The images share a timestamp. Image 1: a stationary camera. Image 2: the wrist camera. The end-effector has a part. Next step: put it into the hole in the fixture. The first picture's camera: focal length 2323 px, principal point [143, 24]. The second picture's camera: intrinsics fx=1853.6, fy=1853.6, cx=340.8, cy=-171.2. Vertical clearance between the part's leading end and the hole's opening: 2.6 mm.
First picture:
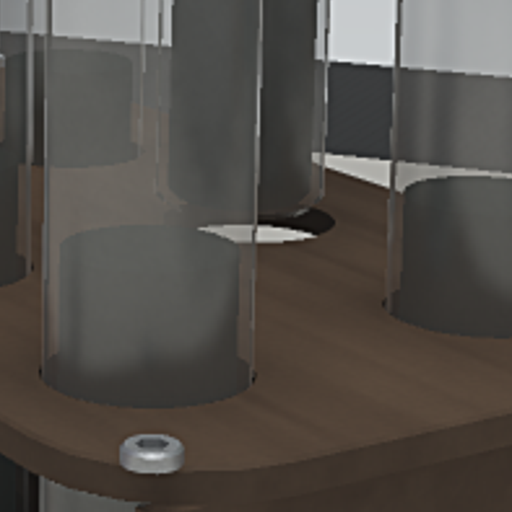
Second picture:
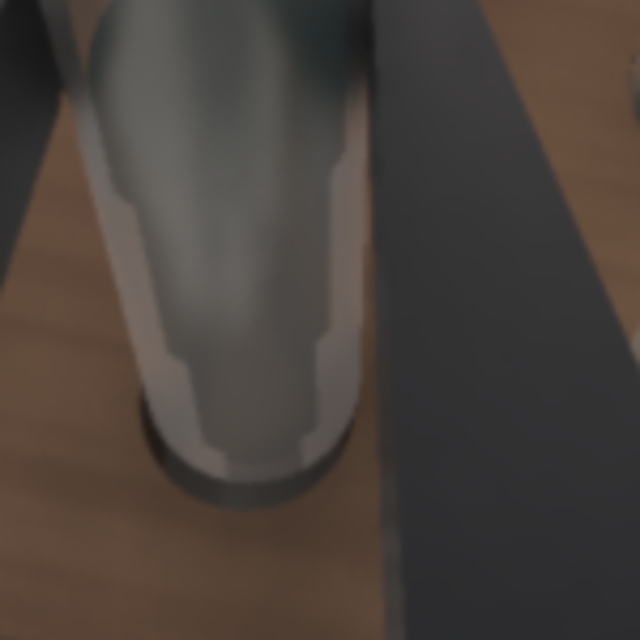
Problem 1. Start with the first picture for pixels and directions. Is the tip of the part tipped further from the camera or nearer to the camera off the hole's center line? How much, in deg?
further, 1°

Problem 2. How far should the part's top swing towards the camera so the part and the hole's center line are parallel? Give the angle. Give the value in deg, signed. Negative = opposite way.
-1
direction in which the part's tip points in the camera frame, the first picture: [-0.02, 0.98, 0.19]
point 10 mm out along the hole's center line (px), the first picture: [251, 140]
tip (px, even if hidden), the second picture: [253, 377]

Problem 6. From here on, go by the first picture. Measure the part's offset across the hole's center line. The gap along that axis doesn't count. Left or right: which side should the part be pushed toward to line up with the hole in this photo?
right
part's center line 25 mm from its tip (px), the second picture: [242, 281]
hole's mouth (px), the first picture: [248, 219]
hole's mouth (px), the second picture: [247, 399]
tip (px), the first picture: [238, 200]
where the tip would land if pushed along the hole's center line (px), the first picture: [238, 220]
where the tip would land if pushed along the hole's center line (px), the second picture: [254, 385]

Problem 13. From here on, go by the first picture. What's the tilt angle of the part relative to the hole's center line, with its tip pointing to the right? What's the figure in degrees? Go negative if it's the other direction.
0
